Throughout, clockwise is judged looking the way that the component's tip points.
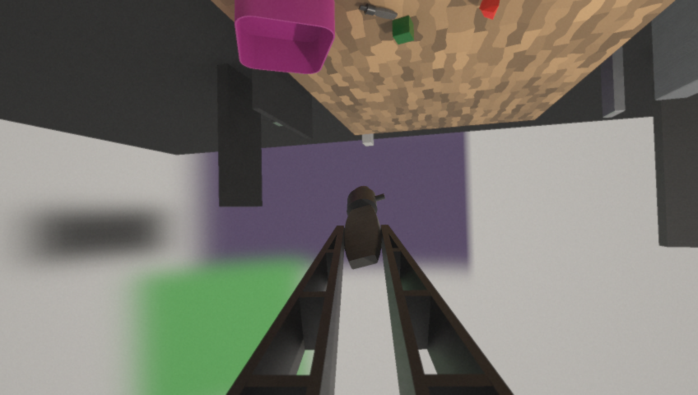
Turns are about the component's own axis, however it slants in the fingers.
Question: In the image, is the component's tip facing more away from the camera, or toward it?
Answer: Away

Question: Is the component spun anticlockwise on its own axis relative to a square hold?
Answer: Yes

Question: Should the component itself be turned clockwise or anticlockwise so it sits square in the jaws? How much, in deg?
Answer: 16.9 degrees clockwise
